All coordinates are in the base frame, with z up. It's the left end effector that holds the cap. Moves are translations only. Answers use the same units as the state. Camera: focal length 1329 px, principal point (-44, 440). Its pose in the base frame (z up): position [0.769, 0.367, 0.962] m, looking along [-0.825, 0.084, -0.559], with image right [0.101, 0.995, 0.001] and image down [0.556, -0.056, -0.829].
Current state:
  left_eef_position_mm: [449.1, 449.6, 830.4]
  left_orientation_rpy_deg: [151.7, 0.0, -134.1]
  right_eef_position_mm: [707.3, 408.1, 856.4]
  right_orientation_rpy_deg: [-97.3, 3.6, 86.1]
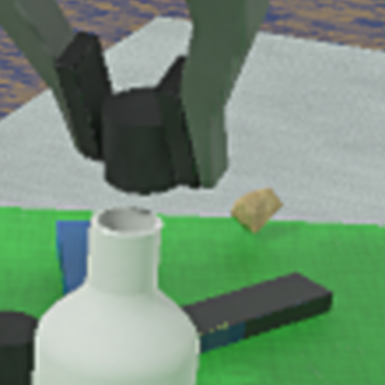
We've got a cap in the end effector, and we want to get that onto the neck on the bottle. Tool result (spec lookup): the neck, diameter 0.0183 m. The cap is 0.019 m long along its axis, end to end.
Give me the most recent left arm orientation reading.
[151.7, 0.0, -134.1]
